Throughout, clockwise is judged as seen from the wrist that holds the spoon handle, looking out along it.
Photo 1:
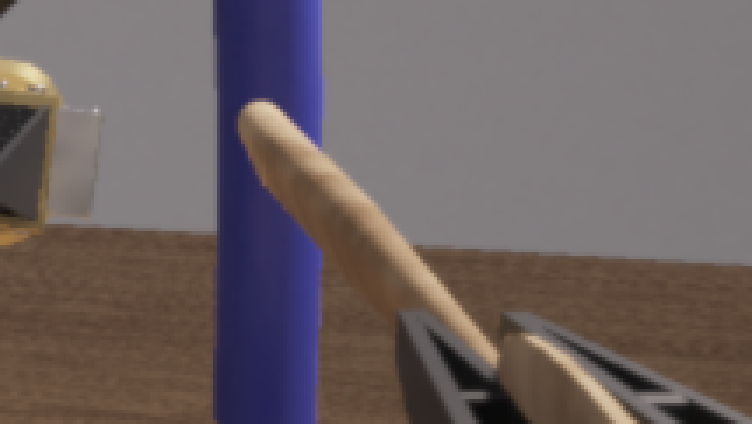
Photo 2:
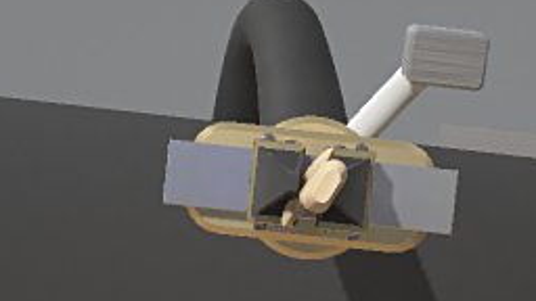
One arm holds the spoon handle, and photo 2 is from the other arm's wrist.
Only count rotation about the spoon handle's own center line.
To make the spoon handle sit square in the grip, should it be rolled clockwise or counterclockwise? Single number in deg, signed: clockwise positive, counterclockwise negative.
25.9
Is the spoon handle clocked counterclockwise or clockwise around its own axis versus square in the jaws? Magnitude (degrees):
counterclockwise, 25.9°
